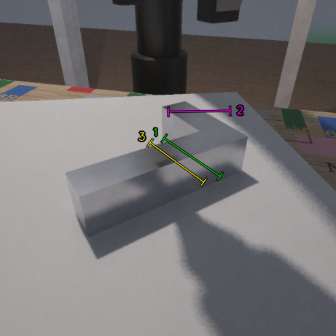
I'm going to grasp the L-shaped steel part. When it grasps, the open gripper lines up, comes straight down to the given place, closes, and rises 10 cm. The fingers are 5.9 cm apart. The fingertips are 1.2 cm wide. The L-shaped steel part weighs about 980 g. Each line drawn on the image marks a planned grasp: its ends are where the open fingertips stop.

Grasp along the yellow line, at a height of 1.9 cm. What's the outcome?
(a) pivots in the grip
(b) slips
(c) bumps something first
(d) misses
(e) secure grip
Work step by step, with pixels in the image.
Open fingertips: (150, 142) and (203, 182)
Way in: clear.
The fingers overlap it by 1.1 cm from their tips.
Width at the pads: 2.4 cm
Once gripped, the pads press on it head-on.
Weight: about 980 g
Center of mass: (175, 157), 1.3 cm horizontally from the middle of where it's gripped
The pads can hold that.
Answer: e
